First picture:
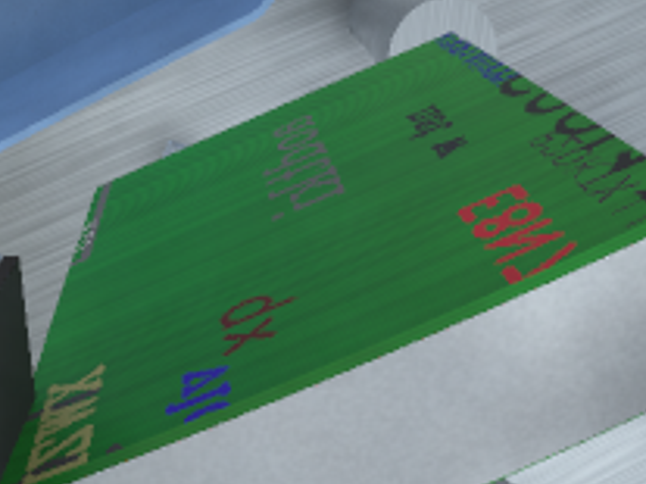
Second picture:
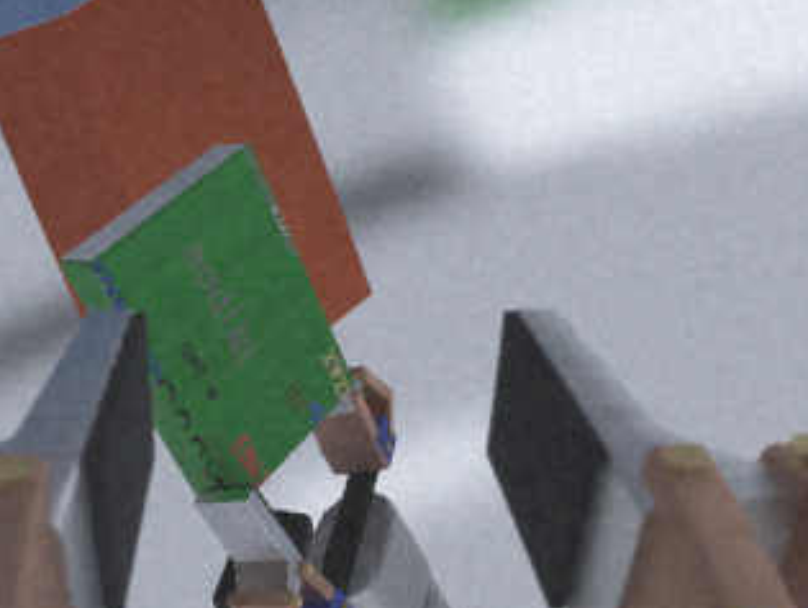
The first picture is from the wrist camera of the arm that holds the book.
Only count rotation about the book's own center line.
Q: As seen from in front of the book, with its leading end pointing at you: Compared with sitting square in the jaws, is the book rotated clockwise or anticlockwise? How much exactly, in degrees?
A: Clockwise, 23°
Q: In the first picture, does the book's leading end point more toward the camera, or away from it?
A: Away
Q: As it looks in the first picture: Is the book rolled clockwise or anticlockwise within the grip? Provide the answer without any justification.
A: Anticlockwise
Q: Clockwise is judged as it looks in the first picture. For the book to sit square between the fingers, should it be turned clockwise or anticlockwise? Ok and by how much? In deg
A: Clockwise, 23°
